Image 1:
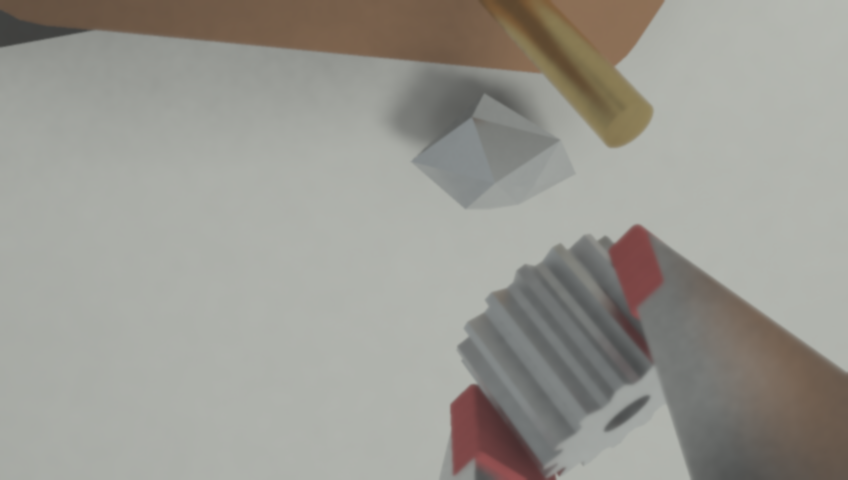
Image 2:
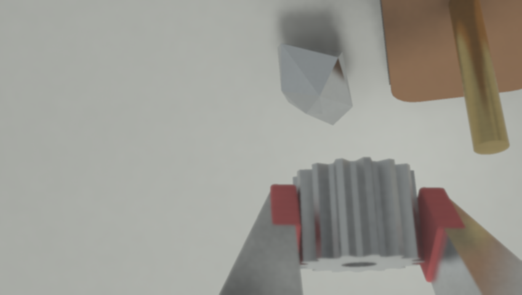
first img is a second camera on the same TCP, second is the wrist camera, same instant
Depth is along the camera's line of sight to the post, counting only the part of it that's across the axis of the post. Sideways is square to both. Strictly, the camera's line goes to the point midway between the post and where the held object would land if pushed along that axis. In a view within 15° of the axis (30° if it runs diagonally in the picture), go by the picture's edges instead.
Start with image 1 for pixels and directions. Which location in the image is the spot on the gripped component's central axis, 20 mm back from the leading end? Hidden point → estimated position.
(617, 401)
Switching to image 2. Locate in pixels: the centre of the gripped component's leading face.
(352, 176)
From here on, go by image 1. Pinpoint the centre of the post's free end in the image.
(628, 125)
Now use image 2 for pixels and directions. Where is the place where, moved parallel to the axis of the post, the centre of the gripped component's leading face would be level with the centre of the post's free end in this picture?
(351, 165)
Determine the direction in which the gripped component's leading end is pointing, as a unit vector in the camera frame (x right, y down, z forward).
[-0.01, -0.94, 0.35]
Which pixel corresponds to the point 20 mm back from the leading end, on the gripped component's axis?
(358, 255)
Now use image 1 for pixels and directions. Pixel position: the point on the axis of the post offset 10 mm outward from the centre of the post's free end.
(674, 174)
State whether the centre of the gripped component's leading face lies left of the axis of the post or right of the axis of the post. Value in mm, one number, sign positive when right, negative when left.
-26.5
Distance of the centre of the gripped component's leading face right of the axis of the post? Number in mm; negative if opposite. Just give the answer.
-26.5
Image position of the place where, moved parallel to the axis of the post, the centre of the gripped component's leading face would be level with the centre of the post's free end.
(526, 287)
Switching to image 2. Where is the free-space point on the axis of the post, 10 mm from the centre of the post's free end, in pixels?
(498, 187)
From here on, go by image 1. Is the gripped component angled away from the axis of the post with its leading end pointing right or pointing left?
left
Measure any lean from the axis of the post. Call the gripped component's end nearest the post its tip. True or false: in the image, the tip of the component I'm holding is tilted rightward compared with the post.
False
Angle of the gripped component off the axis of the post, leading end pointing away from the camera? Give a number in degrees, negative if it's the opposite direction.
-4
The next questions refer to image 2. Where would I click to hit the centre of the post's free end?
(491, 147)
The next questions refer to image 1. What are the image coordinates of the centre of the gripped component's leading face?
(536, 302)
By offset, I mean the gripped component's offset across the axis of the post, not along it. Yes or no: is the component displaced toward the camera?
No
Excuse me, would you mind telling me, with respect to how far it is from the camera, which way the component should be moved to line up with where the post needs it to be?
Nearer the camera
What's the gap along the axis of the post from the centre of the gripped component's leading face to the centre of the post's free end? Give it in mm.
3.0 mm
